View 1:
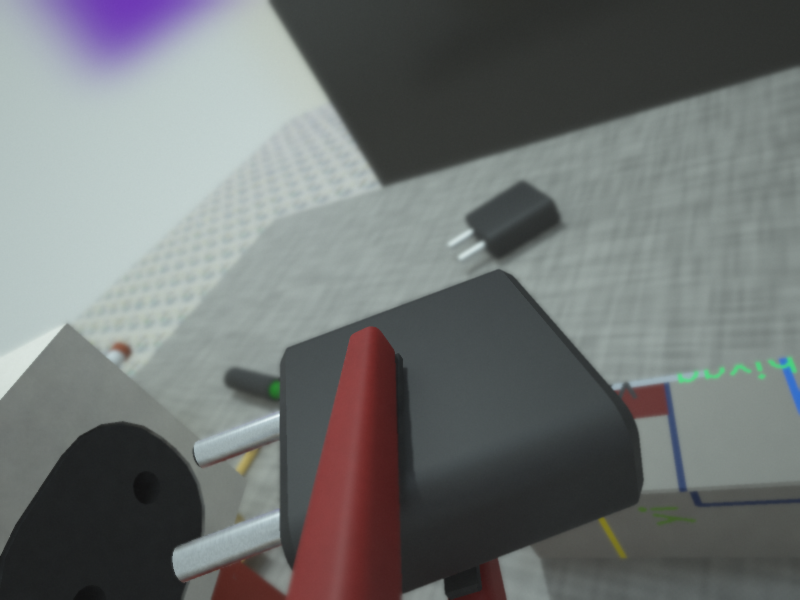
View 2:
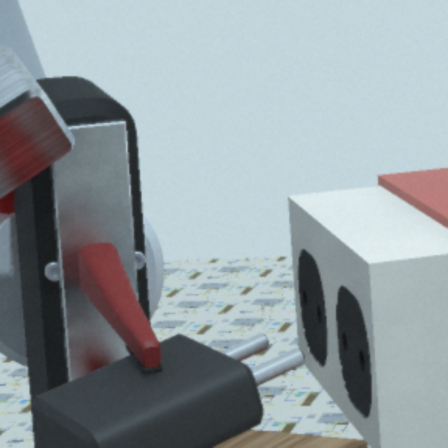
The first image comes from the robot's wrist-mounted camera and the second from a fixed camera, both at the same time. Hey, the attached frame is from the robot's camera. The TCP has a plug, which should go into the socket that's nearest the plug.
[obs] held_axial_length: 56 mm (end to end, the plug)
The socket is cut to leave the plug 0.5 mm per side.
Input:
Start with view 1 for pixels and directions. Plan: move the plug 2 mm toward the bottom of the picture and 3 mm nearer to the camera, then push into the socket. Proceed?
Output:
No. That move goes the wrong way. Tilt the plug's back end 3° toward the bottom of the picture and 20° nearer to the camera, pivoting on its tip. Turn it 2° anticlockwise, as seen from its back end. Move the plug 2 mm toward the bottom of the picture and 3 mm further from the camera. Then push it straight in.
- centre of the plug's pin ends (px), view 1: (189, 504)
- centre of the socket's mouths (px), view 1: (120, 541)
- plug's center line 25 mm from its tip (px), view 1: (357, 441)
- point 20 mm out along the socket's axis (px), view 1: (220, 510)
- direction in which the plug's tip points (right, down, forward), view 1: [-0.94, 0.35, -0.02]
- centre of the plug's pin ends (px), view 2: (283, 347)
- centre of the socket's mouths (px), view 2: (353, 351)
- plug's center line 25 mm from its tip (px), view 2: (190, 390)
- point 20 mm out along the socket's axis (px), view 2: (272, 362)
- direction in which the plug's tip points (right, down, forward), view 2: [0.78, -0.32, 0.54]
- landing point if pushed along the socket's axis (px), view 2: (352, 338)
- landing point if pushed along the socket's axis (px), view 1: (104, 532)
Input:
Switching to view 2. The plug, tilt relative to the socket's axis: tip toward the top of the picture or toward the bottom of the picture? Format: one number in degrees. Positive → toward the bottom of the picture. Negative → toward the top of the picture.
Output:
-16
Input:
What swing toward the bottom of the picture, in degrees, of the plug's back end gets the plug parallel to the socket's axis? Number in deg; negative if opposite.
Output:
-16
